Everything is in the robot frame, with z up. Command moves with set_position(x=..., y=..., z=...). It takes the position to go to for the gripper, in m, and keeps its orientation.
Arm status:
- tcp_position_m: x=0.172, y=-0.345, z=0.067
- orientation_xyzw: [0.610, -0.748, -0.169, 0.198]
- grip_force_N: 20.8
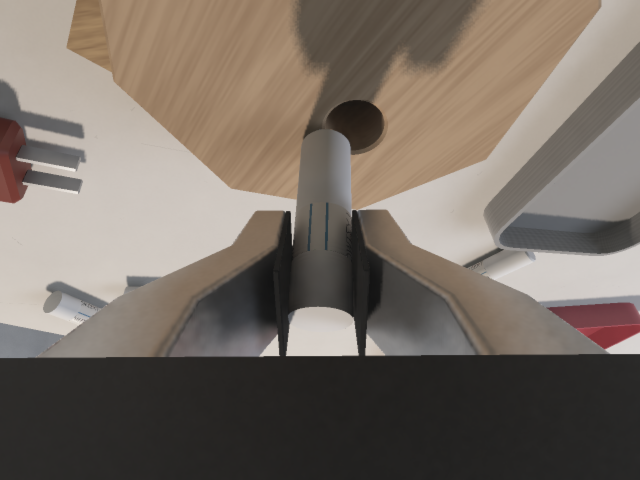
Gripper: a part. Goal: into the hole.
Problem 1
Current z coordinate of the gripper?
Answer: 0.067
